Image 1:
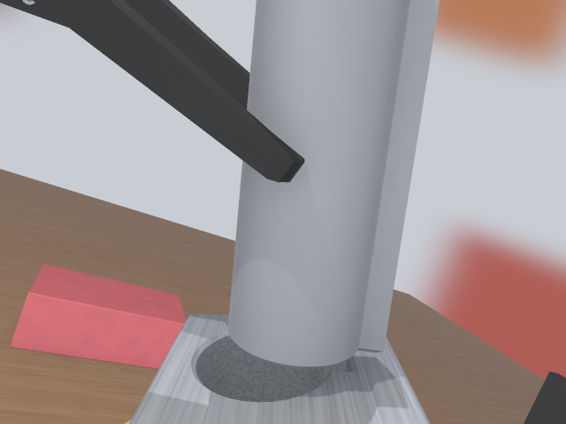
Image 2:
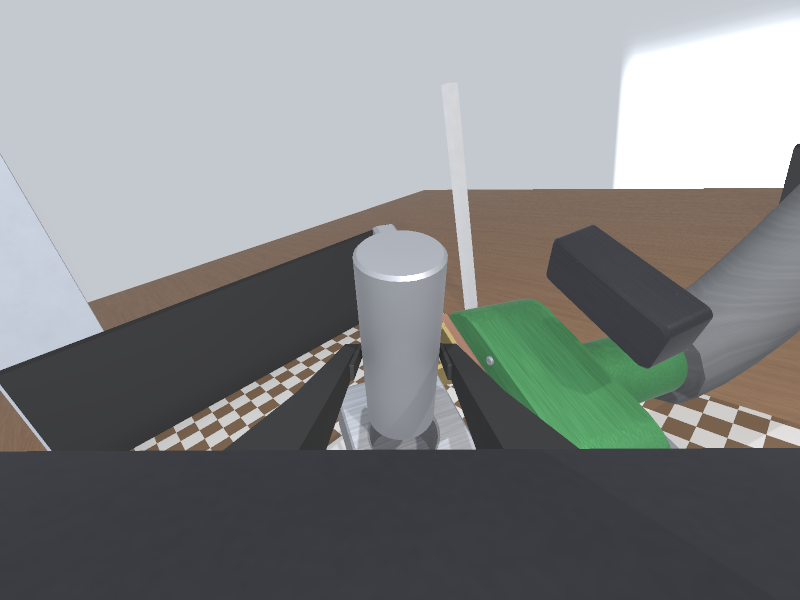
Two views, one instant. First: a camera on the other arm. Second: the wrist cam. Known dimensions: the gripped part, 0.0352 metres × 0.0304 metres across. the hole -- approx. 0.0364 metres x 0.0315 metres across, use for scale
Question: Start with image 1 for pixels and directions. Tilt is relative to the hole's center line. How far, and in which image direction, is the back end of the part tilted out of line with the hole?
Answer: 5° to the right
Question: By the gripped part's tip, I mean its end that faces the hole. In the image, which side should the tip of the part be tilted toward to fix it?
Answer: Right
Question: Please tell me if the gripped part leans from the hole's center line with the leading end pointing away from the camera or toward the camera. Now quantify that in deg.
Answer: Toward, 1 degree
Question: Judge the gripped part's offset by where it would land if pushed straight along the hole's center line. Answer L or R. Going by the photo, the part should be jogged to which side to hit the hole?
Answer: L
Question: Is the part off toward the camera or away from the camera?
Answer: toward the camera
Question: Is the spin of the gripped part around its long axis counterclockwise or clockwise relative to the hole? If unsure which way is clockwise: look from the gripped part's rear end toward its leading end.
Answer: Clockwise
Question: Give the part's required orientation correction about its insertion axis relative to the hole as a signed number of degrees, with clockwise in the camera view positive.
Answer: -4°
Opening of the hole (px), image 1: (263, 357)
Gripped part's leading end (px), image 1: (293, 336)
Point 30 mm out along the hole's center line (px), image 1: (263, 234)
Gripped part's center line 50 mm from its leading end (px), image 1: (318, 116)
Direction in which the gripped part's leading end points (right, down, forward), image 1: [-0.10, 0.98, 0.17]
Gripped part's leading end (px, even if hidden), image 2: (400, 411)
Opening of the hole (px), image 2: (403, 431)
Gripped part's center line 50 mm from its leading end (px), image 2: (400, 332)
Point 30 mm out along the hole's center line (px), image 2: (408, 395)
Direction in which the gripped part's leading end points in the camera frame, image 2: [0.00, 0.78, 0.62]
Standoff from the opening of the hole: 6.0 mm
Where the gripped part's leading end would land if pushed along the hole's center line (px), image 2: (400, 418)
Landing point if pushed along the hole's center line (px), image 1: (292, 359)
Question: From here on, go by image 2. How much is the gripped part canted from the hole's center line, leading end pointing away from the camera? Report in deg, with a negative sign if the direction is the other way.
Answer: -4
